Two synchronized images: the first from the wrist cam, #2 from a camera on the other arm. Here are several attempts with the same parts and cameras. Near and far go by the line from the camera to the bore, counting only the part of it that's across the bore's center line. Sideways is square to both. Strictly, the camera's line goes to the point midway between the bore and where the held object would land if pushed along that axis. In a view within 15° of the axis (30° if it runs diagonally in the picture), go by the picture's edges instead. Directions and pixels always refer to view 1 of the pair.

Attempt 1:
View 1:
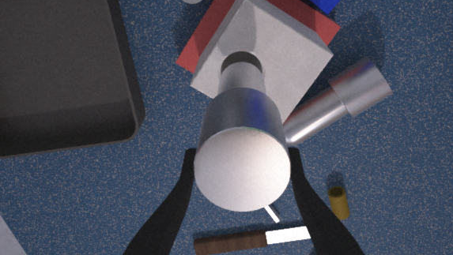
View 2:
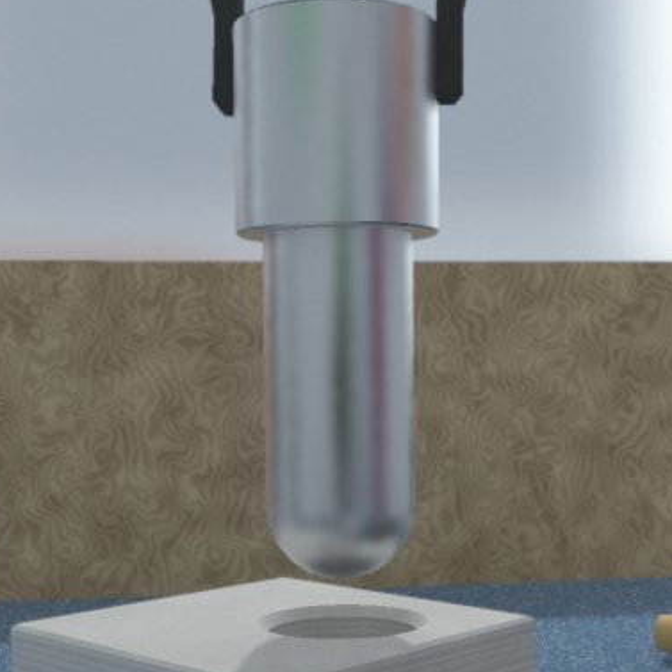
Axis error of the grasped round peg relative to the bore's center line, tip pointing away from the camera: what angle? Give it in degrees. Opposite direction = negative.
0.0

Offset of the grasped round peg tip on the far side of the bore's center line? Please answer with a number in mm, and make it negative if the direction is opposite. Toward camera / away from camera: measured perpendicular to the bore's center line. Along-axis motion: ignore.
0.0

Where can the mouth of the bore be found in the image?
(241, 72)

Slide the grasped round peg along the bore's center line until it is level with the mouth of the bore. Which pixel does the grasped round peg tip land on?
(241, 72)

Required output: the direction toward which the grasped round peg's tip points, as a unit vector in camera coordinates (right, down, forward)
[-0.01, -0.29, 0.96]

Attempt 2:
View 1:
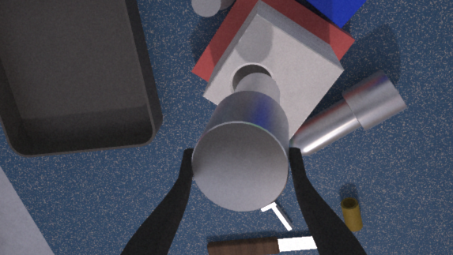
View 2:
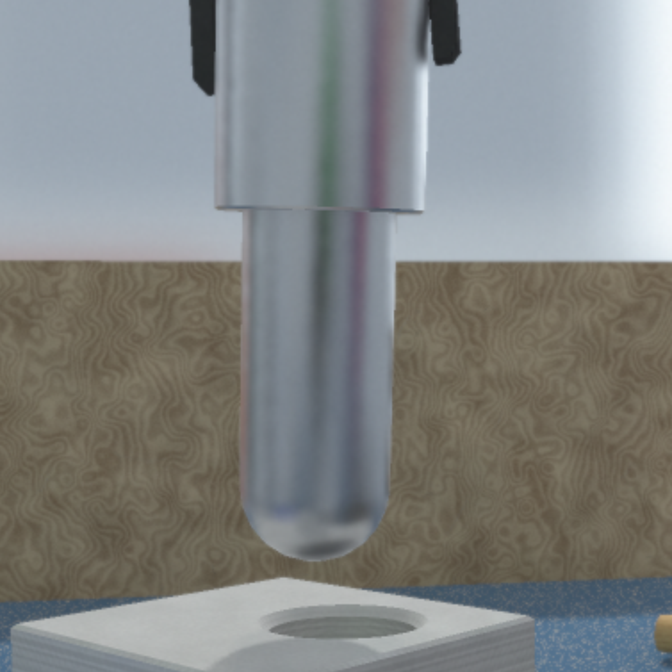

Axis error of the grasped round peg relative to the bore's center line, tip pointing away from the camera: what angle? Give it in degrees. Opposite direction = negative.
5.1

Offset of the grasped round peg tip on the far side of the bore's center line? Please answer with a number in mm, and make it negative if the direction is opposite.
-2.5

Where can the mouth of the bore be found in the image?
(252, 84)

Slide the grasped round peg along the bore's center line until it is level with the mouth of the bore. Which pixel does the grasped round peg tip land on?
(259, 81)

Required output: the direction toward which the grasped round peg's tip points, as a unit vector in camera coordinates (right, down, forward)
[0.11, -0.20, 0.97]

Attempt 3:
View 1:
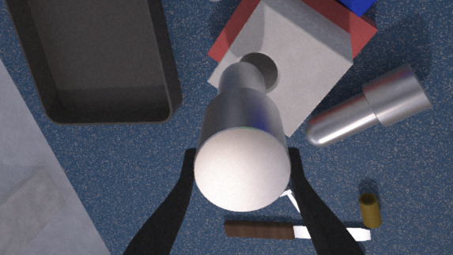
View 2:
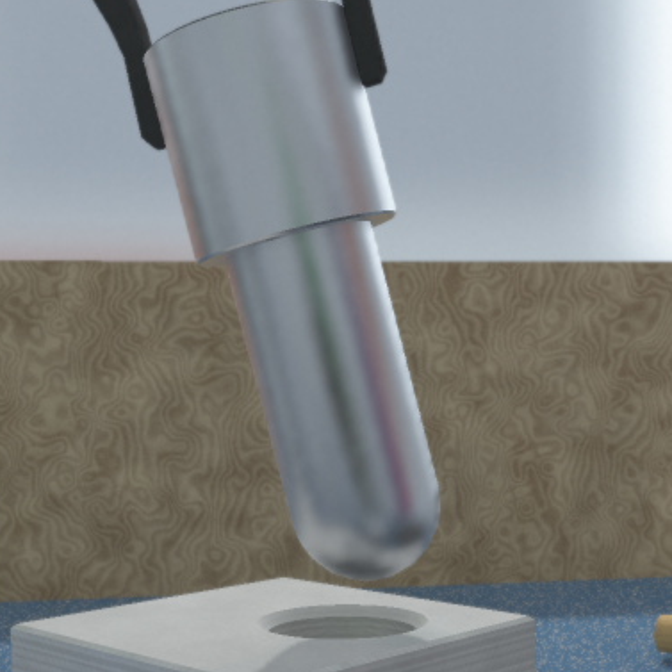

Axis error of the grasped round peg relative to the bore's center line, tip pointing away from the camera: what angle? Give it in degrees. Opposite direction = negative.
9.0

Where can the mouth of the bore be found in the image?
(256, 73)

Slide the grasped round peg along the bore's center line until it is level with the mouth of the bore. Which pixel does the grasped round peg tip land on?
(244, 71)

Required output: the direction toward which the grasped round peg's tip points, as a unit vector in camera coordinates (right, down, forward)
[-0.01, -0.29, 0.96]
